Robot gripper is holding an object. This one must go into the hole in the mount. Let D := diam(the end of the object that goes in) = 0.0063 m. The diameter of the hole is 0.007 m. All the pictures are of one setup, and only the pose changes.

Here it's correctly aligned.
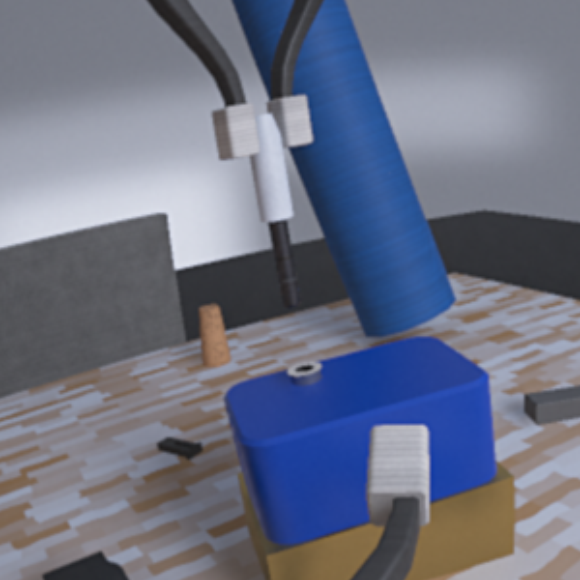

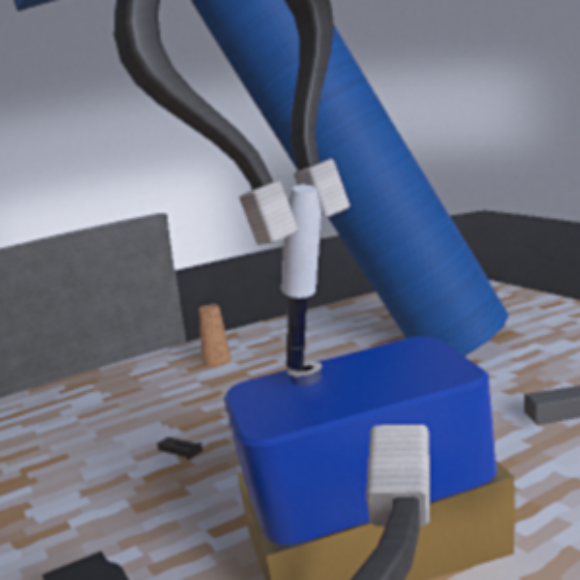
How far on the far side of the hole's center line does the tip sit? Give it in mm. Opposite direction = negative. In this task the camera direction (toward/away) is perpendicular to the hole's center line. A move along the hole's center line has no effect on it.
-2.3

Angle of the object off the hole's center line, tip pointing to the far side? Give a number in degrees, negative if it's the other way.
+15

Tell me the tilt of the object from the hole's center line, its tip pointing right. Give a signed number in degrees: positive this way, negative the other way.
-11
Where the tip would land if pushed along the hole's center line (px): (295, 372)

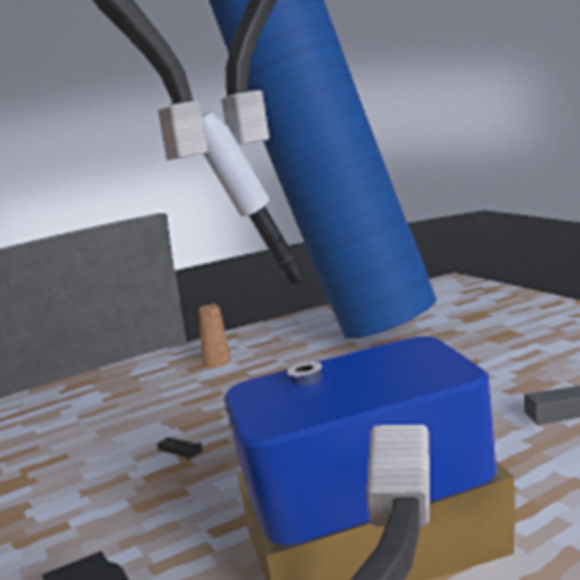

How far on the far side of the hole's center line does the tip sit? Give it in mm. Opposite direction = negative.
+3.6

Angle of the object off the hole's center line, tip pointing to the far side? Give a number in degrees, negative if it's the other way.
+10

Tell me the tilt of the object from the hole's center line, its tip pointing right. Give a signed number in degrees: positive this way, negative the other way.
+19
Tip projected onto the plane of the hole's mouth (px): (313, 363)

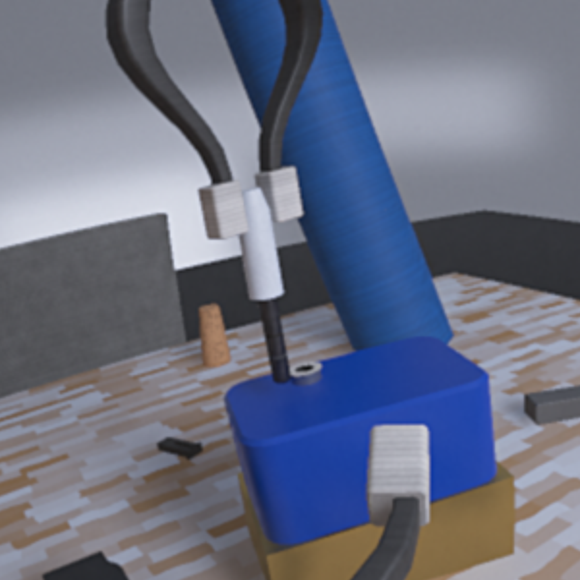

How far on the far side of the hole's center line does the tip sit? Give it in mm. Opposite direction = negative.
-9.3

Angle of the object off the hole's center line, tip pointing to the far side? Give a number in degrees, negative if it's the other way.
0

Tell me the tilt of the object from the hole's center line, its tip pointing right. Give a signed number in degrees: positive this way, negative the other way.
-1
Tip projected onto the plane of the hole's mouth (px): (283, 383)

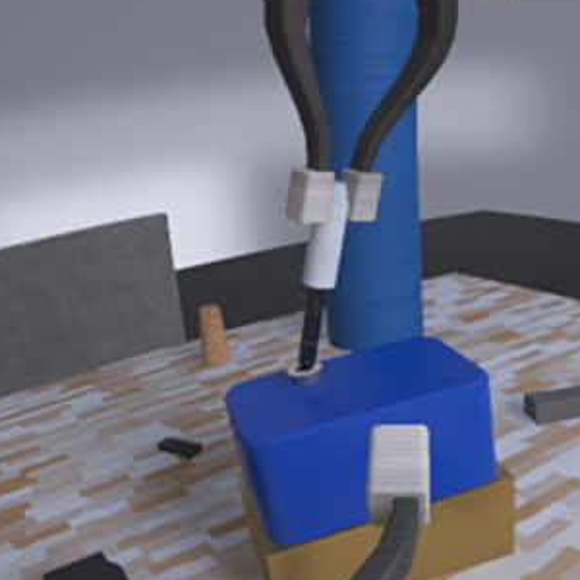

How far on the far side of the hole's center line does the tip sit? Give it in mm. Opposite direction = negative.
+1.2

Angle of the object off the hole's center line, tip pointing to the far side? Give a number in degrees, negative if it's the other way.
+6

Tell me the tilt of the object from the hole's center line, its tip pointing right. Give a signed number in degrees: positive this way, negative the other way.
-17
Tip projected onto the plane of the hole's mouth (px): (306, 367)
